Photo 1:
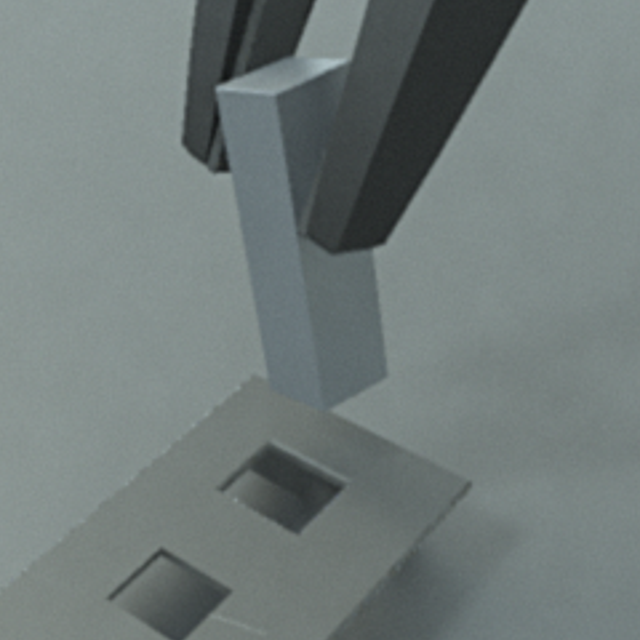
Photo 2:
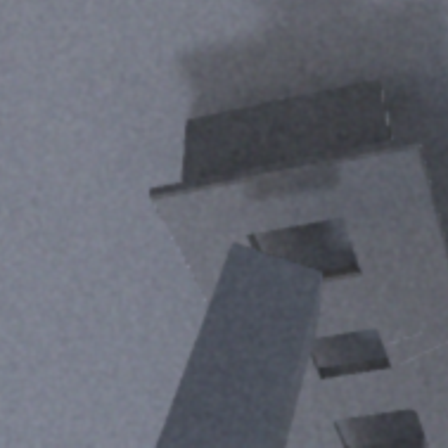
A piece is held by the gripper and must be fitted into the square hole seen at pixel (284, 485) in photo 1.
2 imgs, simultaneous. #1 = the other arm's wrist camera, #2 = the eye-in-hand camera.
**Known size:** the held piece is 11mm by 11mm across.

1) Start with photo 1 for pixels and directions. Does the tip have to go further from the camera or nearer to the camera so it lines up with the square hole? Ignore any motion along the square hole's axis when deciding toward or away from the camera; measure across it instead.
nearer
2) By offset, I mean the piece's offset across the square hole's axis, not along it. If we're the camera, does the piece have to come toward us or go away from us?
toward us
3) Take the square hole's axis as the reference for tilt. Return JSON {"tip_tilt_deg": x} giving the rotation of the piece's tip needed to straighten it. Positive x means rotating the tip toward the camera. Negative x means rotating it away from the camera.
{"tip_tilt_deg": -10}
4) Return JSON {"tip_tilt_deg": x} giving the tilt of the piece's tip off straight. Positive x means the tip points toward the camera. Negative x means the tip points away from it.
{"tip_tilt_deg": 10}
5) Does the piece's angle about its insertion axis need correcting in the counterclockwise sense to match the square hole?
Yes.
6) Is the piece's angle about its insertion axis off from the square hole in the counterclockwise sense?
No.
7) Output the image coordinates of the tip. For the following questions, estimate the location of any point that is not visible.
[328, 384]
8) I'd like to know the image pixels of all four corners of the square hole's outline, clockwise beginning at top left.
[218, 488], [271, 440], [349, 481], [297, 533]
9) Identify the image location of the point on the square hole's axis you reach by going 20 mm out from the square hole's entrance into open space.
[304, 370]
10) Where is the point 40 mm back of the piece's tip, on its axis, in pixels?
[283, 87]
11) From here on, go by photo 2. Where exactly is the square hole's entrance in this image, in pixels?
[307, 255]
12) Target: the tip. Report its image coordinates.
[276, 280]
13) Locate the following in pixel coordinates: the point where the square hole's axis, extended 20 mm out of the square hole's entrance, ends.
[318, 414]
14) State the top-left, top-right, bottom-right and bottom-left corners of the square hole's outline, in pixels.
[250, 236], [341, 219], [361, 274], [275, 289]
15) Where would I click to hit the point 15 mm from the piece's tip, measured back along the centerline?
[235, 412]
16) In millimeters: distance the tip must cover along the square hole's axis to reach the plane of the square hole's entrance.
10 mm
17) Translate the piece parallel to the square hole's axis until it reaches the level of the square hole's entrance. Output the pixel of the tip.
[274, 208]
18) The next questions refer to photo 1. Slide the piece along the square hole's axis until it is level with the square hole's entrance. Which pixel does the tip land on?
[317, 438]
